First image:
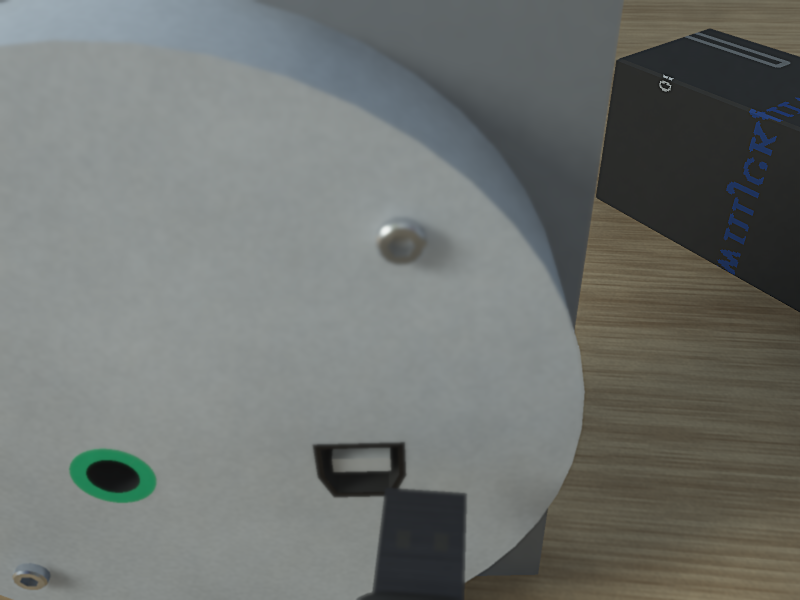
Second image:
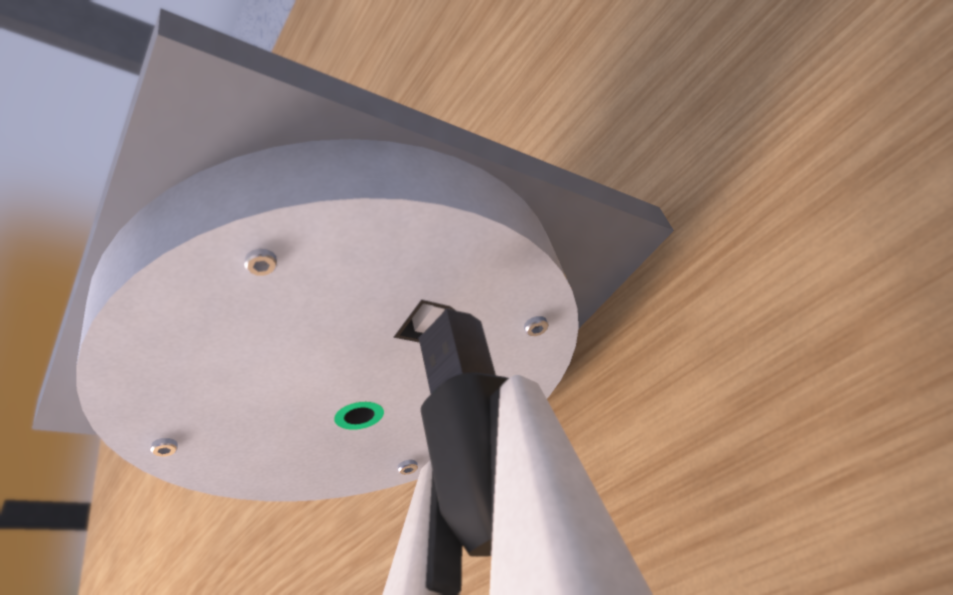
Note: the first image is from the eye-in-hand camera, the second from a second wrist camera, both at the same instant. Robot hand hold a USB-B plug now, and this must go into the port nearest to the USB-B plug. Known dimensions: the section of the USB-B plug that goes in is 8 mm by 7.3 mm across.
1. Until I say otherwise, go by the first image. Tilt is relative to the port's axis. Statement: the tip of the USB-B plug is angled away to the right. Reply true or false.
true
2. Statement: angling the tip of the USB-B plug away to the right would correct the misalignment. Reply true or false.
false
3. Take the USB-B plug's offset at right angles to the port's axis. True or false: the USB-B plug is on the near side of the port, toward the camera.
True
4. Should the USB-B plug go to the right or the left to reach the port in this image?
The left
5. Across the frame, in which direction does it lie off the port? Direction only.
right
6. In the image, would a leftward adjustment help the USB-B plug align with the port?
Yes
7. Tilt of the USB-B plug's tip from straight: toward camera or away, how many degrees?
Toward, 2.7°
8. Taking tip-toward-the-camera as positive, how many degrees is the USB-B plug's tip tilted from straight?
2.7 degrees
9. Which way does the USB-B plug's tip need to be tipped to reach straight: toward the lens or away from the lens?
Away from the lens, by 2.7°.
